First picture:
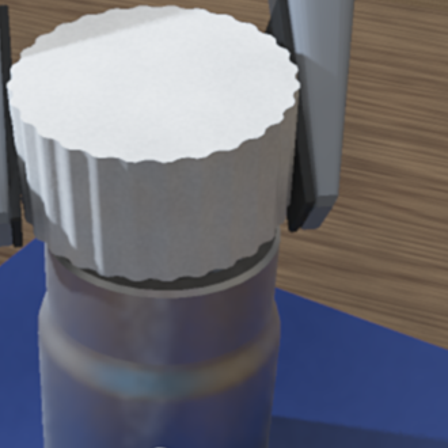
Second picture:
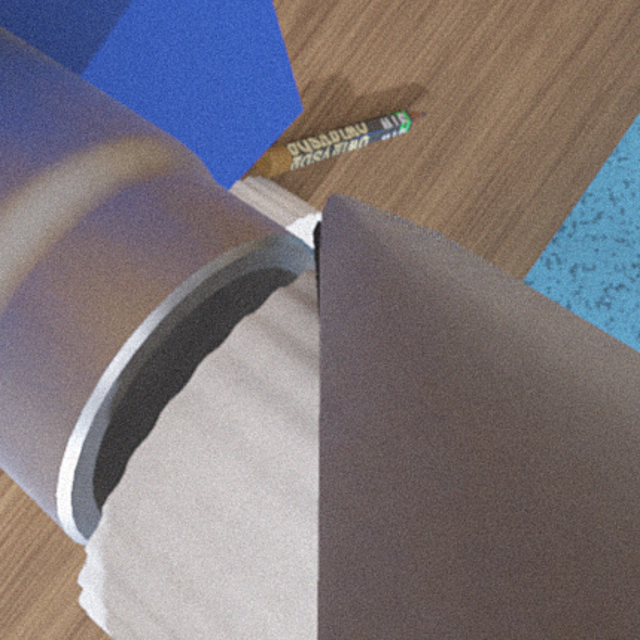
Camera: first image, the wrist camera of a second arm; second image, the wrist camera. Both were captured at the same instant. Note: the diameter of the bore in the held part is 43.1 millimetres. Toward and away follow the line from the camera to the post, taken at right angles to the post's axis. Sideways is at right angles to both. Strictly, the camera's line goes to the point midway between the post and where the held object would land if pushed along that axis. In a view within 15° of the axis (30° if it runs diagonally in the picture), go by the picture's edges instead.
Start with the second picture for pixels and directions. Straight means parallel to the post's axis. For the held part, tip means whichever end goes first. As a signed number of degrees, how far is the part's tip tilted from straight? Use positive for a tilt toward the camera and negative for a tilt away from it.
+6°

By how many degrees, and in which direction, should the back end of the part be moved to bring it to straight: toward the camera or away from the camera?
6°, toward the camera

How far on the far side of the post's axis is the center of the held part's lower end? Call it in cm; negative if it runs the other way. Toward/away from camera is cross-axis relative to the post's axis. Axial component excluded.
-0.02

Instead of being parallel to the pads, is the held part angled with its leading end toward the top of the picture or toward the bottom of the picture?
Up

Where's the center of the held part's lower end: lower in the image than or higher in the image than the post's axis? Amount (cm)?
Lower, 0.16 cm
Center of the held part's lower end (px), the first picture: x=155, y=192
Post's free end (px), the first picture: x=162, y=222
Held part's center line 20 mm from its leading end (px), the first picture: x=153, y=94
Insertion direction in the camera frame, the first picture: [-0.03, 0.79, 0.61]
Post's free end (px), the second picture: x=209, y=397
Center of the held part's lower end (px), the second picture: x=236, y=437
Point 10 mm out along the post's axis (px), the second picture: x=274, y=449
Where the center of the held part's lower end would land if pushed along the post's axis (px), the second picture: x=200, y=407
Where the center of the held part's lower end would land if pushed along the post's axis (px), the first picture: x=155, y=219

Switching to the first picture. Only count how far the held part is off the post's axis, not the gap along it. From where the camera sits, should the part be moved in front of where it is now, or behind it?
in front

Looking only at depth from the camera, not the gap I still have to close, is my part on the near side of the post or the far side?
It's on the far side.
